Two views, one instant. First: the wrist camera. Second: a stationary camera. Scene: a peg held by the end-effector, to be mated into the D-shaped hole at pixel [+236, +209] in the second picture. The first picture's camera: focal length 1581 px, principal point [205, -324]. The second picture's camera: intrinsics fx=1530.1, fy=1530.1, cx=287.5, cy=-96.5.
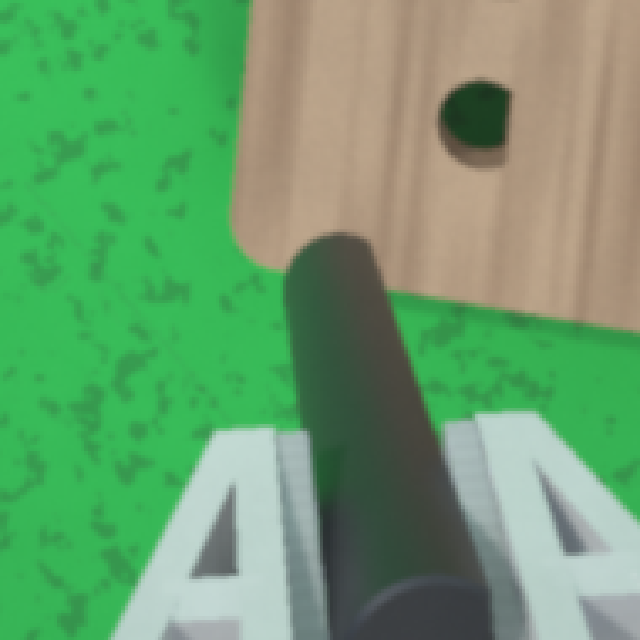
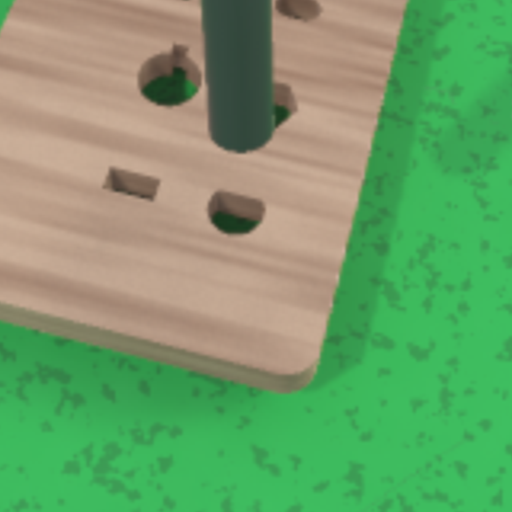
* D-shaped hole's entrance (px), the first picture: [482, 125]

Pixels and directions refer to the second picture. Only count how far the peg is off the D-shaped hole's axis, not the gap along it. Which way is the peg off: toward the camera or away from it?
Toward the camera, 11.3 mm.

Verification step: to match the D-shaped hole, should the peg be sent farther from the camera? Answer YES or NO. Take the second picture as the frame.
YES
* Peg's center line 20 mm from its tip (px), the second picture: [237, 27]
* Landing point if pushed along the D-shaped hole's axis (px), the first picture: [377, 133]
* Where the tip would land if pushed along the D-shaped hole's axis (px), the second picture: [234, 271]
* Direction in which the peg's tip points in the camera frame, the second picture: [0.01, 0.78, 0.63]
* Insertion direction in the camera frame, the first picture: [0.18, -0.01, 0.98]
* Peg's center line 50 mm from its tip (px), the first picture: [418, 603]
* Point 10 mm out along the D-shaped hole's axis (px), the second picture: [237, 179]
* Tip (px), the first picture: [339, 290]
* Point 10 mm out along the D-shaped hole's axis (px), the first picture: [482, 153]

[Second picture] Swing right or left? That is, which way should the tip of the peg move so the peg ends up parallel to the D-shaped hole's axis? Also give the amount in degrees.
Left, 4°

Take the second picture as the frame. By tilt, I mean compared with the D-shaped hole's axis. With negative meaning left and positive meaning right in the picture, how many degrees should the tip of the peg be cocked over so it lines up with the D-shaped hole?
-4°

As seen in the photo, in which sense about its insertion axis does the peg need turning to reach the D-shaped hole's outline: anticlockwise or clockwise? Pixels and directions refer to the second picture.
clockwise

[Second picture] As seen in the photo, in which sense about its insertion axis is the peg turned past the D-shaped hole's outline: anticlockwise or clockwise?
anticlockwise

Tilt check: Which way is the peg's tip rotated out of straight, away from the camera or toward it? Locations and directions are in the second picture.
The tip is rotated 10° toward the camera.

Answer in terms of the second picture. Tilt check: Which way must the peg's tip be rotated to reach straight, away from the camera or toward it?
The tip must be rotated 10° away from the camera.
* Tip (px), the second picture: [241, 129]

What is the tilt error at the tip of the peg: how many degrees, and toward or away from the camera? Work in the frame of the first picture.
6° away from the camera

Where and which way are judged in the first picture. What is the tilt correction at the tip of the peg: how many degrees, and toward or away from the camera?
6° toward the camera

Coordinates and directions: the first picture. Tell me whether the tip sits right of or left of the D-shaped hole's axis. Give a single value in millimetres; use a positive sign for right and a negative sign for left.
-10.9
